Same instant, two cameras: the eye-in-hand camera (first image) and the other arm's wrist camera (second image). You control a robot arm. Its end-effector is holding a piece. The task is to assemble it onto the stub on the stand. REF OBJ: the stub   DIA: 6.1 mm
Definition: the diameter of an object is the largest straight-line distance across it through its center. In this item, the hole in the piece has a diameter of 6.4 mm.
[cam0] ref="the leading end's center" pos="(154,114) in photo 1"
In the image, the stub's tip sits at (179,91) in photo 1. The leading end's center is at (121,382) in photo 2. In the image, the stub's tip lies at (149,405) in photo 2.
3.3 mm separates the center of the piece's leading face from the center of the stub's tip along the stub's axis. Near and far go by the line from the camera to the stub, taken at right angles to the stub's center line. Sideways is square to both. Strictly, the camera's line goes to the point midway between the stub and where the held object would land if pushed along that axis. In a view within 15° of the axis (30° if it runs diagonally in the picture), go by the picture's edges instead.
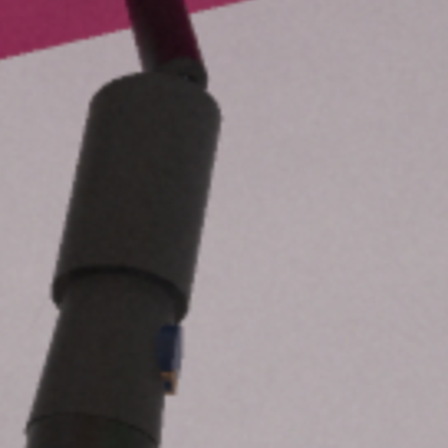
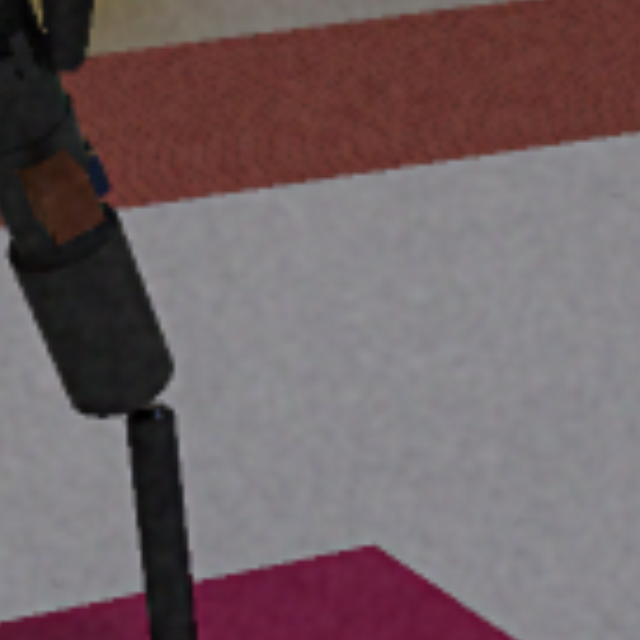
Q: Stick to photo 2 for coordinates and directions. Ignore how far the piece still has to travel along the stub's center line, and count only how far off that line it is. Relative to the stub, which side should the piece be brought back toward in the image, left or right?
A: Right
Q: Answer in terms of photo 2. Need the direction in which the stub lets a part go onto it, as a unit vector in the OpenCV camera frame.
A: [0.11, 0.92, 0.38]
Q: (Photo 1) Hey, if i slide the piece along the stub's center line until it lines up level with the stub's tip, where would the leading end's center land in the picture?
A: (149,95)
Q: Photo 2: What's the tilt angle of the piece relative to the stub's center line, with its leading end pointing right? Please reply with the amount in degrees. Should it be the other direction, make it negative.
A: 13
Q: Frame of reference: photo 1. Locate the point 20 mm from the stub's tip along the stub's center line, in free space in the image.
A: (213,213)
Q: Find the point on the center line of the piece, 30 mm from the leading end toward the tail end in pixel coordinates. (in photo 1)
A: (102,385)
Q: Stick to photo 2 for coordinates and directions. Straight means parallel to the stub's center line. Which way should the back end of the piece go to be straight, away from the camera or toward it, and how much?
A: Away from the camera, 22 degrees.
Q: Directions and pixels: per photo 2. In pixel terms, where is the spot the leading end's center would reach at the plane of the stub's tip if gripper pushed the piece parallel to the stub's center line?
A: (124,409)
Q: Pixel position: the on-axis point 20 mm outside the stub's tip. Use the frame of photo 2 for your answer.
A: (130,237)
